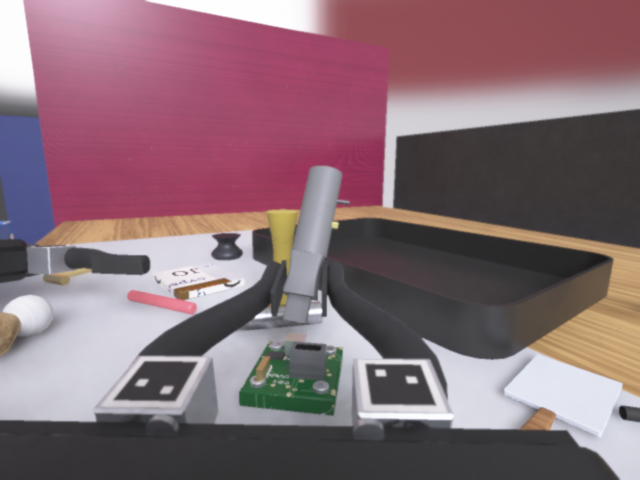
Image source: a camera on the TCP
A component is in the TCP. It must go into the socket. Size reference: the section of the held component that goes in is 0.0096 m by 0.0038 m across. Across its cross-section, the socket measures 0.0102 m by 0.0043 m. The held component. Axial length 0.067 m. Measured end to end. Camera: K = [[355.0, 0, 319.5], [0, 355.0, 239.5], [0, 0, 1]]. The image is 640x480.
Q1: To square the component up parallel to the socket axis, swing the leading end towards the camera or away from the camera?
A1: away
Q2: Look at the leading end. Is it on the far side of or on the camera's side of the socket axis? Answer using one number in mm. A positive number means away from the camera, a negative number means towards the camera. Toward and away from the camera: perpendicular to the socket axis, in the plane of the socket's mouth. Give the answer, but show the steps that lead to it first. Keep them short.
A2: Leading end at (294, 321), socket at (308, 347)
Gap along the axis ≈ 8.6 mm
Pushed straight in, it lands at (294, 341)
Its miss has a component of 5.7 px away from the camera
Scale that way ≈ 1.24 px/mm
Offset = 5.7 / 1.24 = 4.6 mm
Answer: 4.6
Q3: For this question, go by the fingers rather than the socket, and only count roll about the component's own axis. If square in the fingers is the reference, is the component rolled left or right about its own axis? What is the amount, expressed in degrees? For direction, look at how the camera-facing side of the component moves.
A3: left, 4 degrees
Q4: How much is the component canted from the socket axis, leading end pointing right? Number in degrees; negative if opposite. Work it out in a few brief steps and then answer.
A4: Leading end at (294, 321)
50 mm back along its center line: (318, 206)
If it were straight, that would be at (293, 194)
The difference has a component of 25.8 px right
At about 2.49 px/mm, that's 25.8 / 2.49 = 10.4 mm
Its tail end leans asin(10.4 / 50) = 12° that way, so its leading end points left
Answer: -12
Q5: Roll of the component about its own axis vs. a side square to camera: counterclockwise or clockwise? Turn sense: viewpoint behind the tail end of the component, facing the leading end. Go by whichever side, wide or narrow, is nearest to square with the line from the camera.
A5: clockwise
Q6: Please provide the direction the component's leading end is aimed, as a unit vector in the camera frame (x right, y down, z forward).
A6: [-0.19, 0.94, -0.30]
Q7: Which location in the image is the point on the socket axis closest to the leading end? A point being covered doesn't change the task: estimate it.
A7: (308, 326)
